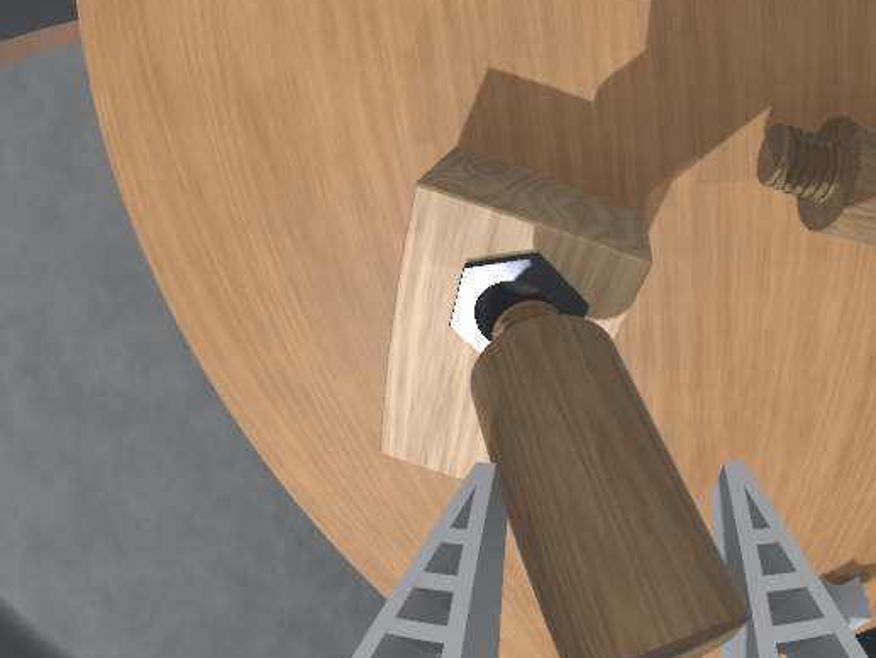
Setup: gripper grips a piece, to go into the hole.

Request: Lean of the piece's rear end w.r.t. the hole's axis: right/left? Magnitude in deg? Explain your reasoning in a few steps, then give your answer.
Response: Leading end at (527, 329)
50 mm back along its center line: (608, 532)
If it were straight, that would be at (483, 536)
The difference has a component of 122.3 px right
At about 6.99 px/mm, that's 122.3 / 6.99 = 17.5 mm
Its rear end leans asin(17.5 / 50) = 20° that way, so its leading end points left
So: right, 20°
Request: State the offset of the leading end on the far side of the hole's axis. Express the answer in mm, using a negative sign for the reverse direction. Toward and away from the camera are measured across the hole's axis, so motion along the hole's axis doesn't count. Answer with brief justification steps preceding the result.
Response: Leading end at (527, 329), hole at (515, 318)
Gap along the axis ≈ 4.9 mm
Pushed straight in, it lands at (530, 316)
Its miss has a component of 5.5 px towards the camera
Scale that way ≈ 3.64 px/mm
Offset = 5.5 / 3.64 = 1.5 mm
So: -1.5
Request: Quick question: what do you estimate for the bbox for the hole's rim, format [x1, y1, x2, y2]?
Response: [479, 285, 553, 348]
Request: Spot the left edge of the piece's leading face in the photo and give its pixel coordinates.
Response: (495, 327)
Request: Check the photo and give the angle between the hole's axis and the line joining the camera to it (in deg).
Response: 36°
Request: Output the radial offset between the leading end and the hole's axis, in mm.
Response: 3.5 mm
